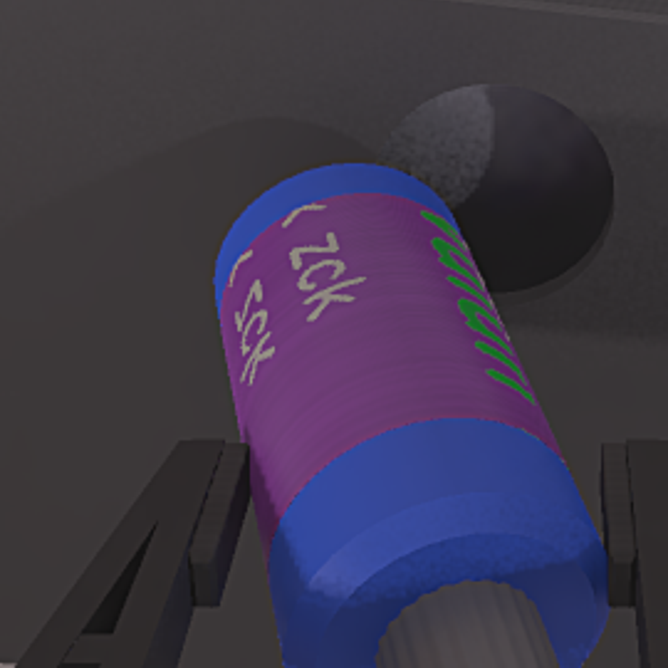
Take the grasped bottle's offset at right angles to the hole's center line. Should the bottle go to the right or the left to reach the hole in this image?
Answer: The right

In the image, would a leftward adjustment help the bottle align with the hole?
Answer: No

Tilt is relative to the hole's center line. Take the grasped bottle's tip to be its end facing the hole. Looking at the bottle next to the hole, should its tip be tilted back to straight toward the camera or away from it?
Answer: Its tip should be tilted back away from the camera.

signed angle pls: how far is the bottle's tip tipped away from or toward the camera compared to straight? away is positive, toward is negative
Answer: -4°

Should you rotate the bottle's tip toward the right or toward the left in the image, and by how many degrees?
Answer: Toward the right, 17°

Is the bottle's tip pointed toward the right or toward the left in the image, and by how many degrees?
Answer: Toward the left, 17°

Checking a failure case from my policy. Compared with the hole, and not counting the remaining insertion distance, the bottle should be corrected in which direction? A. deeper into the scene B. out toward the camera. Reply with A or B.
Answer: B
